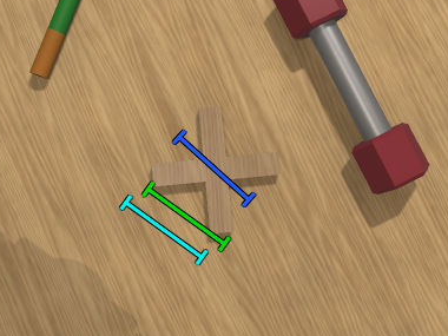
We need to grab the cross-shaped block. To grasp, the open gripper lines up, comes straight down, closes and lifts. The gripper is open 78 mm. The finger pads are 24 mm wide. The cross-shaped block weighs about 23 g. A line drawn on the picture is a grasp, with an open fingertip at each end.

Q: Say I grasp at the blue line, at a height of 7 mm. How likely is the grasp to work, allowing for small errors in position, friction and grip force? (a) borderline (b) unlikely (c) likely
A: c
